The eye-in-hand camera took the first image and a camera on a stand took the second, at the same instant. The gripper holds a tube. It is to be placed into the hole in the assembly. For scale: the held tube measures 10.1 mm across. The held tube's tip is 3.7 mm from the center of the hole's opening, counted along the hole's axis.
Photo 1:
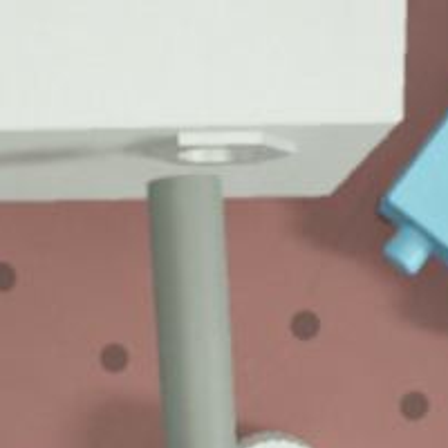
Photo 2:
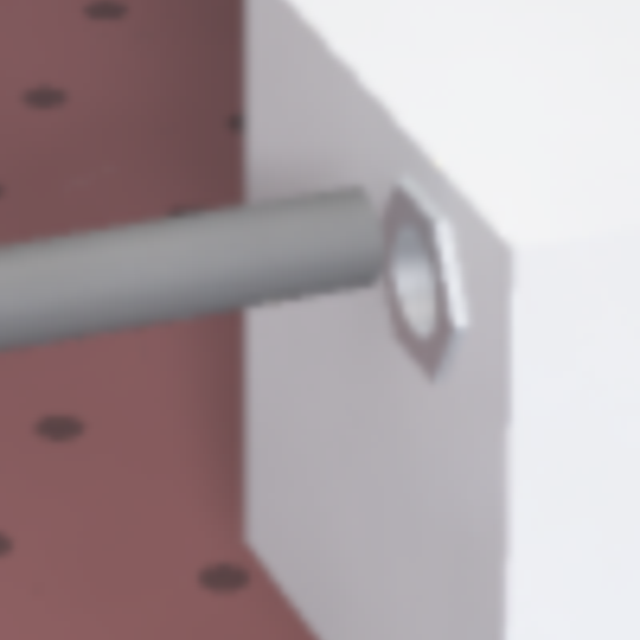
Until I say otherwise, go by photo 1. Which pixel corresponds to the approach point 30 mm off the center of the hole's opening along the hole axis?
[219, 377]

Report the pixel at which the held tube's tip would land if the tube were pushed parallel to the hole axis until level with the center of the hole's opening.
[183, 151]

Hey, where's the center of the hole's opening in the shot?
[219, 155]

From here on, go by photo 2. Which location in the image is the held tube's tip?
[362, 236]

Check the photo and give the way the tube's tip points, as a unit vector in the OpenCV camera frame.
[0.90, -0.18, 0.41]

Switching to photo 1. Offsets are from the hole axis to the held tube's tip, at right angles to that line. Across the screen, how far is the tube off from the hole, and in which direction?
4.8 mm to the left

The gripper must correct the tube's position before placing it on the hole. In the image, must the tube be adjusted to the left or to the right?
To the right

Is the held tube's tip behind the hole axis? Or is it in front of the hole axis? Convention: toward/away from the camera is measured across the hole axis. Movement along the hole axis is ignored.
in front

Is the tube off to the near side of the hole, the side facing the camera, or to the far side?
near

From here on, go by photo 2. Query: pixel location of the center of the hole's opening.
[414, 281]

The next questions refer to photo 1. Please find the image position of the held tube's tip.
[183, 181]

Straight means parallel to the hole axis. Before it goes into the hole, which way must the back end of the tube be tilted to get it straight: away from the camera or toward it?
The back end must be tilted 2° away from the camera.

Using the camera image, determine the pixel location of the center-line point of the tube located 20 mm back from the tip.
[193, 333]

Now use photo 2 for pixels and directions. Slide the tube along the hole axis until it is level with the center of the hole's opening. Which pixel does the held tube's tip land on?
[397, 230]

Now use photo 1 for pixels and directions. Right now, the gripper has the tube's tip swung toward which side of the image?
Left

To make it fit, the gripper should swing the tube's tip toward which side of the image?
Right

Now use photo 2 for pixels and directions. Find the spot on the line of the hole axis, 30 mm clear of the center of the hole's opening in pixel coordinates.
[132, 332]

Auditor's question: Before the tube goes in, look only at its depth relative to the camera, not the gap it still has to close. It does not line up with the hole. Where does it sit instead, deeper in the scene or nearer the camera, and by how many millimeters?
Deeper in the scene, 2.5 mm
